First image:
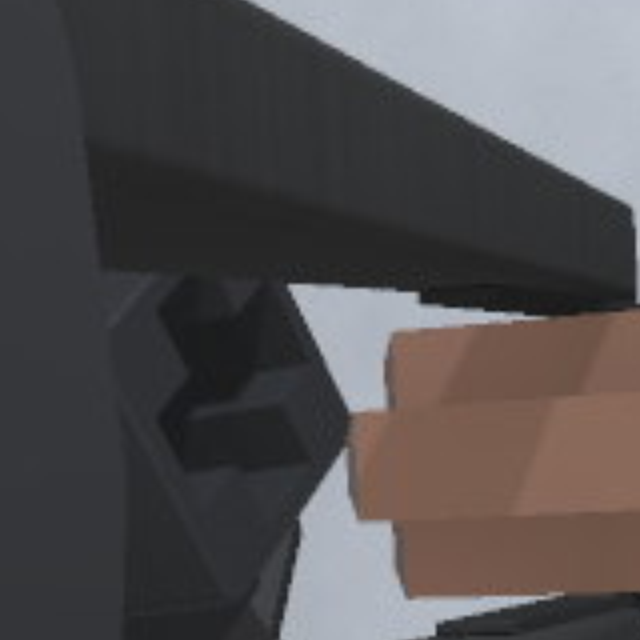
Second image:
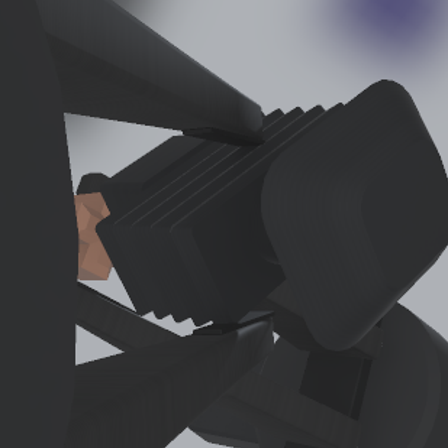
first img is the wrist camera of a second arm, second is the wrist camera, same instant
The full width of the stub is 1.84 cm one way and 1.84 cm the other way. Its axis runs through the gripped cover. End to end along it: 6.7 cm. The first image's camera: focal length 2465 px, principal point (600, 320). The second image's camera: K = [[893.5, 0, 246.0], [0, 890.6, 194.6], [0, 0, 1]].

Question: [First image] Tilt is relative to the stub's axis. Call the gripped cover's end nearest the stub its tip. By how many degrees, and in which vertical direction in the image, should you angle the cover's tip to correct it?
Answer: 5° down
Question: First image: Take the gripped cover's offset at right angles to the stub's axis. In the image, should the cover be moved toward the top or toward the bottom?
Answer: Bottom
